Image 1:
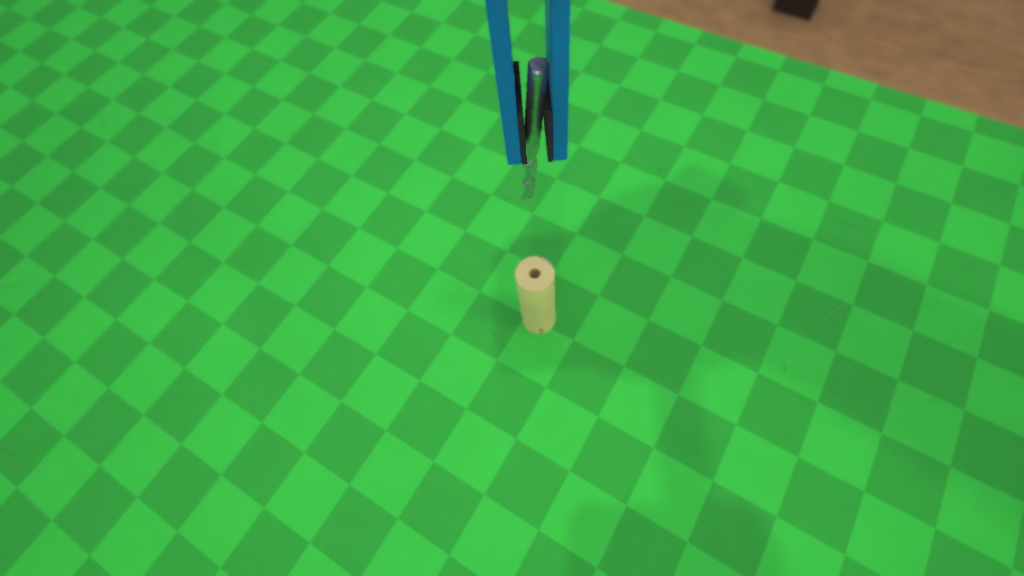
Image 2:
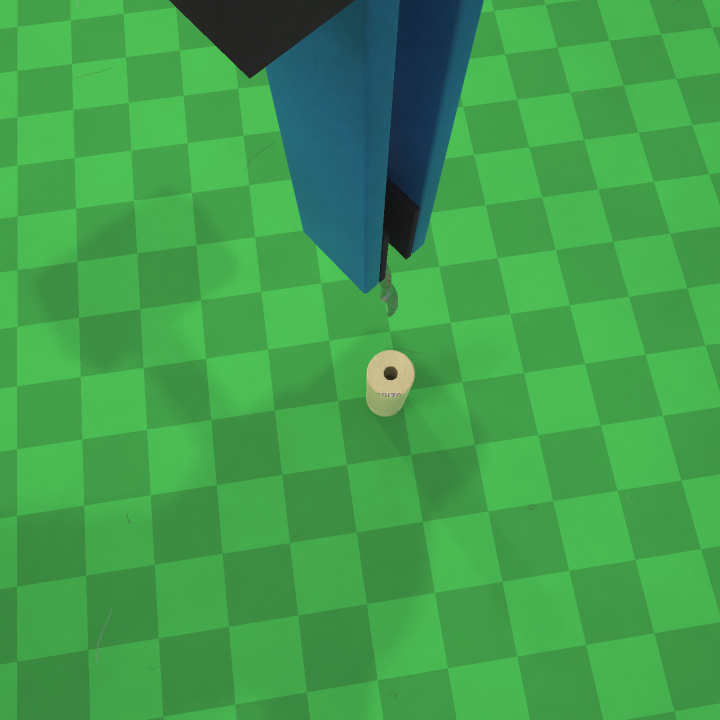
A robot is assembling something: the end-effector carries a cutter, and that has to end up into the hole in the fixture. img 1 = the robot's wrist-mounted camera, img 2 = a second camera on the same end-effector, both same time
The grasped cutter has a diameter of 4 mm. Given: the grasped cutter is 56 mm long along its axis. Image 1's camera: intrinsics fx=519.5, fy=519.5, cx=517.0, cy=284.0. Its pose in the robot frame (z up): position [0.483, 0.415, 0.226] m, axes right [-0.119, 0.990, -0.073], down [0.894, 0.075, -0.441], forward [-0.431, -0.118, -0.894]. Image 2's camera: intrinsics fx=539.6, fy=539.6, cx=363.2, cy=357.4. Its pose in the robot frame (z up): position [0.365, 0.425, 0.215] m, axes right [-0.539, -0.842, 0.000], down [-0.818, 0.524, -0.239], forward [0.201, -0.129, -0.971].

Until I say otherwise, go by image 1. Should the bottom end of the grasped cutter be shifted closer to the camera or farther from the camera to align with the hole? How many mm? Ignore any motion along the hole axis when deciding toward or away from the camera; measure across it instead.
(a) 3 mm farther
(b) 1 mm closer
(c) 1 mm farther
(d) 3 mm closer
a
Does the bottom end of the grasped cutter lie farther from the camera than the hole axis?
no
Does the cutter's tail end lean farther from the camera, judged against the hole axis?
no
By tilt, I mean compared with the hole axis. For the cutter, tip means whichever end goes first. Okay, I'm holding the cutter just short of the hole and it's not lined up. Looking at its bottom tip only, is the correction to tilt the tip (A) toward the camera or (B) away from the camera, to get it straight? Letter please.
A
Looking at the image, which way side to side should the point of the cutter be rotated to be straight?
Right
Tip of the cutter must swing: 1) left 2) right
2
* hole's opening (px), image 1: [534, 273]
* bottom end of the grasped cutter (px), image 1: [527, 196]
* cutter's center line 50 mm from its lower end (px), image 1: [536, 85]
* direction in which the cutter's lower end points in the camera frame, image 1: [-0.02, 0.28, 0.96]
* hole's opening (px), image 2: [390, 373]
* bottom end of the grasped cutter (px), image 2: [392, 309]
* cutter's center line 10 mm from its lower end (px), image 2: [386, 290]
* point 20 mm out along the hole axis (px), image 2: [394, 358]
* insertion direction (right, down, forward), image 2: [0.00, 0.24, 0.97]
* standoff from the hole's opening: 55 mm
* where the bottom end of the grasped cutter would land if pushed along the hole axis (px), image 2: [383, 365]
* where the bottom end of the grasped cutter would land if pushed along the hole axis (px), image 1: [535, 280]
